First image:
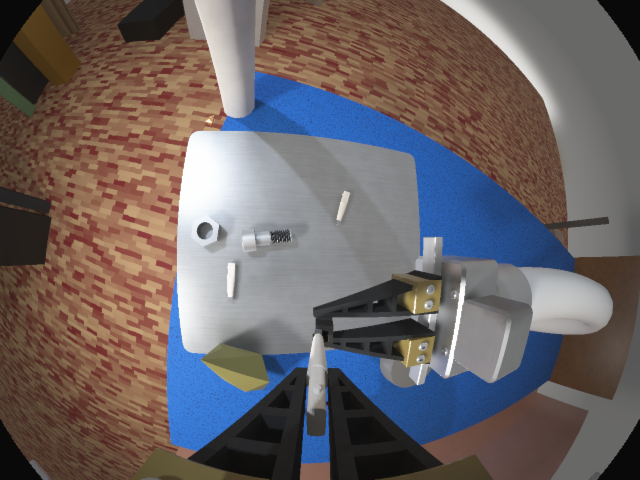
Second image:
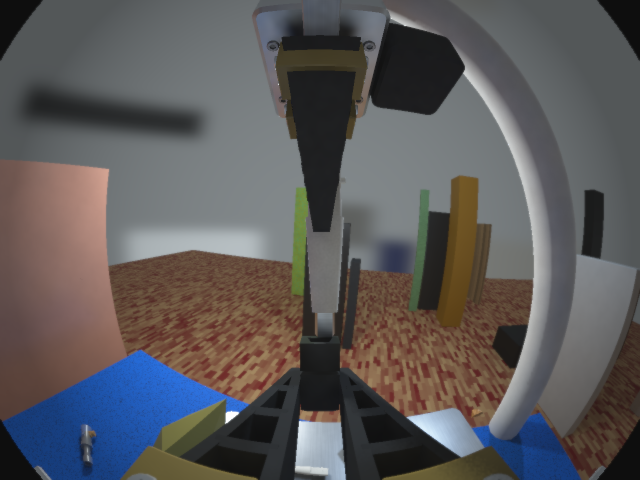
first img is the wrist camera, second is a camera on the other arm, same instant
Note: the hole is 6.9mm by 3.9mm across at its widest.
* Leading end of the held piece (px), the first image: [318, 334]
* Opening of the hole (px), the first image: [324, 336]
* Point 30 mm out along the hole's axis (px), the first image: [325, 371]
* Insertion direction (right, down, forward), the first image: [0.00, 0.00, 1.00]
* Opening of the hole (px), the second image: [319, 339]
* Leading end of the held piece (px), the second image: [324, 336]
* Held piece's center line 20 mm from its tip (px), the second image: [324, 271]
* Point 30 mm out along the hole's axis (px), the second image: [319, 239]
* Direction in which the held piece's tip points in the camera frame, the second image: [0.00, 0.99, -0.15]
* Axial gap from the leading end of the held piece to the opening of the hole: 0.4 mm
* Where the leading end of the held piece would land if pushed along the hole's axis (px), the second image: [324, 337]
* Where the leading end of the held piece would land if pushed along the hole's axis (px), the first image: [318, 333]
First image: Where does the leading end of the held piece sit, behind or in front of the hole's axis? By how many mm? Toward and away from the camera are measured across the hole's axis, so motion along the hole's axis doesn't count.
1.6 mm in front
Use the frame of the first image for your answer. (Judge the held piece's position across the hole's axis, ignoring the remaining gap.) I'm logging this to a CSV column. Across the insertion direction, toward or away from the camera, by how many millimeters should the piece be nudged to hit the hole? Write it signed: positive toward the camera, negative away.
-1.6
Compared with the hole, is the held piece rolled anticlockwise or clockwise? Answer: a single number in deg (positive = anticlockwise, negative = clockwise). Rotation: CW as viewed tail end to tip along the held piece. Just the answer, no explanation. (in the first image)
0
